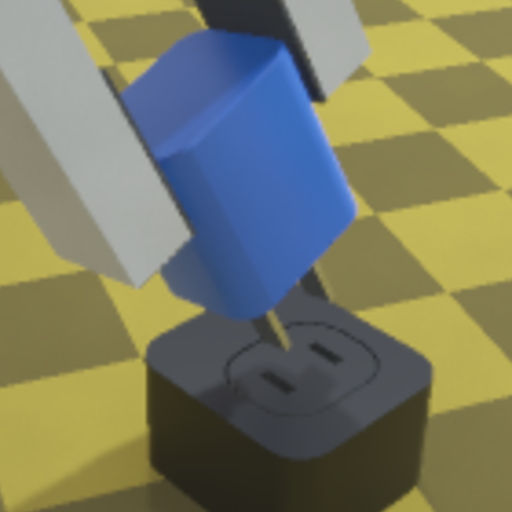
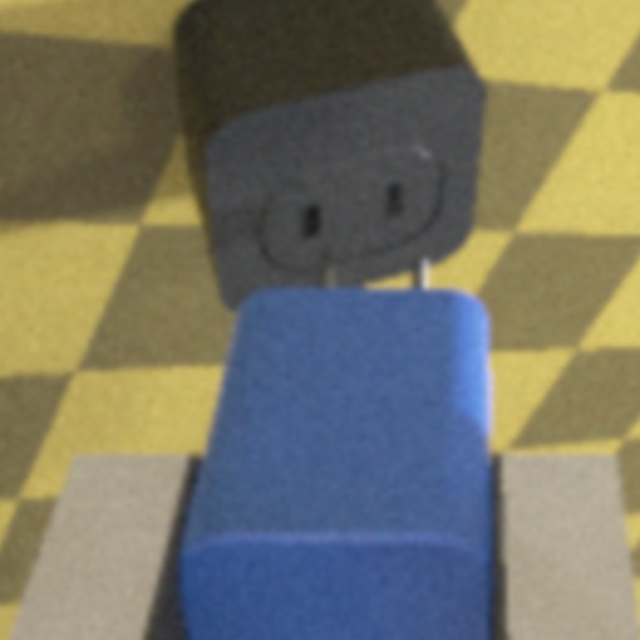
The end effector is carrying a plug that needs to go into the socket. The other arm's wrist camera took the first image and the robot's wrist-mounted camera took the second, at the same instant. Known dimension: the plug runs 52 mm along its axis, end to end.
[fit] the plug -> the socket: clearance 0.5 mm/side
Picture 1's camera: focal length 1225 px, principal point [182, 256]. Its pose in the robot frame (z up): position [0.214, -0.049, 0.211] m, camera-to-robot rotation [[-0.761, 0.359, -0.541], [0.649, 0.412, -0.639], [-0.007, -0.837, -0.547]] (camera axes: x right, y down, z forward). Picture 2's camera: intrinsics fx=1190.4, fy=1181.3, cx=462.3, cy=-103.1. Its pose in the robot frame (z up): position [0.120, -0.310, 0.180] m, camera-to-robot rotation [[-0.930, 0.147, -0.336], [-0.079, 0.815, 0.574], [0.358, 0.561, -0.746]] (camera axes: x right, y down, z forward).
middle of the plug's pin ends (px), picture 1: [299, 320]
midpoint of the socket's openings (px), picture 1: [301, 367]
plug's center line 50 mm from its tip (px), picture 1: [186, 103]
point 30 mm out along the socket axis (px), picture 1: [310, 229]
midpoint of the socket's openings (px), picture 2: [353, 211]
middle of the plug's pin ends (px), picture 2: [373, 262]
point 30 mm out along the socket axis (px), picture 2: [422, 388]
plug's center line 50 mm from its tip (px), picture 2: [339, 602]
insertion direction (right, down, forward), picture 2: [-0.36, -0.56, 0.75]
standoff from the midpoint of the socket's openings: 10 mm
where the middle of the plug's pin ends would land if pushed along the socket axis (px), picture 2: [352, 207]
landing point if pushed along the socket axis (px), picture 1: [297, 365]
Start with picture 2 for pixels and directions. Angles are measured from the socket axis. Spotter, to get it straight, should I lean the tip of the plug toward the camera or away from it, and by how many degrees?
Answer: Toward the camera, 17°
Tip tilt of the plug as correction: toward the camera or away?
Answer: As correction, the tip should be tilted 17° toward the camera.
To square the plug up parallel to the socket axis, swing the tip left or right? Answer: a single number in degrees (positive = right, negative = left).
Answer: -18
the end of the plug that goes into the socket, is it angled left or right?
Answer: right
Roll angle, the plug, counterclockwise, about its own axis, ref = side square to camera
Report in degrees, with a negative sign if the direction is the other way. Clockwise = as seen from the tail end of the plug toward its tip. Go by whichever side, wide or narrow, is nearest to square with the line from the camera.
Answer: 6
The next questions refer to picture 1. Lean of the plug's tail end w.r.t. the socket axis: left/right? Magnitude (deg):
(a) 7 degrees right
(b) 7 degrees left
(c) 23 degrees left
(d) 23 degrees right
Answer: c
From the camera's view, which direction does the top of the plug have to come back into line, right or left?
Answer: Right
